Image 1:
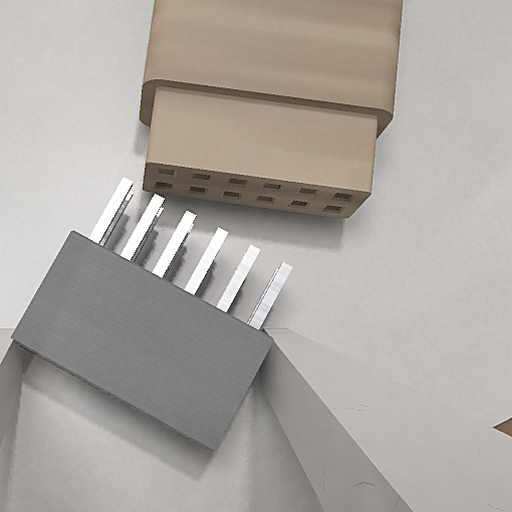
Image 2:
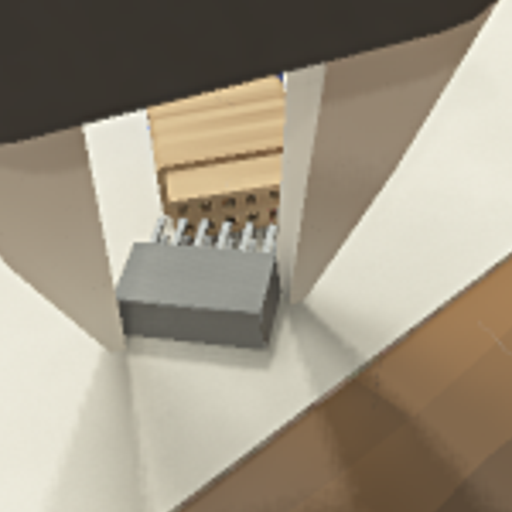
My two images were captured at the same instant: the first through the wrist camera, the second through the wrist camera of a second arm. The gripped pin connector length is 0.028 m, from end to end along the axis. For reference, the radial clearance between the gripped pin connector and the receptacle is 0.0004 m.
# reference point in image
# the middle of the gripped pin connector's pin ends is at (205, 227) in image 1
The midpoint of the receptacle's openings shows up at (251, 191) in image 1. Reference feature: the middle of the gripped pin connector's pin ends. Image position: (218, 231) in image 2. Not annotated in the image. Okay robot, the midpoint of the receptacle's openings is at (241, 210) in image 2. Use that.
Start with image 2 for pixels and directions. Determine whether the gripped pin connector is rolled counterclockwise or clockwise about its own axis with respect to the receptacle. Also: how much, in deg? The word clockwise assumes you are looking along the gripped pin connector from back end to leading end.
counterclockwise, 1°
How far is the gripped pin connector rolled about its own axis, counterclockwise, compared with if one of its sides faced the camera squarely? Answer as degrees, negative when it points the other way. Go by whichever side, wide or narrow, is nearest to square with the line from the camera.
21
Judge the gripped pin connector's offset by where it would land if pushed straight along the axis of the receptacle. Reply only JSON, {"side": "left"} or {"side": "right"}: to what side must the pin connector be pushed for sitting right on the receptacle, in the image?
{"side": "right"}
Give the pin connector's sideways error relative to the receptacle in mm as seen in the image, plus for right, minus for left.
-6 mm
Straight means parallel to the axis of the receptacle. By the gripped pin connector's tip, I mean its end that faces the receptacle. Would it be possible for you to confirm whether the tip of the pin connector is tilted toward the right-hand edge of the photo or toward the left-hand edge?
It is tilted toward the right-hand edge.
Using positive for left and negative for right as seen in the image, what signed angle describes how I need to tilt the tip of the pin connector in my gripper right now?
21°
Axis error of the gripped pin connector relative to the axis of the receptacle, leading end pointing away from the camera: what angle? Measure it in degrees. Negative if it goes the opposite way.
-3
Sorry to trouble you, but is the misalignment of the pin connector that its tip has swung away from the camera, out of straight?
No
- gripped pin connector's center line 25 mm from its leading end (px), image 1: (121, 378)
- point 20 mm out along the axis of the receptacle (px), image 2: (254, 266)
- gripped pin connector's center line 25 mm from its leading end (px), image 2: (191, 314)
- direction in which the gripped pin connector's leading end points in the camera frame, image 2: [0.30, -0.60, 0.74]
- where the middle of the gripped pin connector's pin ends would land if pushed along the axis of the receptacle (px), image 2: (214, 214)
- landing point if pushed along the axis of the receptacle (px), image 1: (210, 185)
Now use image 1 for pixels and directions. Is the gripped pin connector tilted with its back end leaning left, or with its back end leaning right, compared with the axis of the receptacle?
left
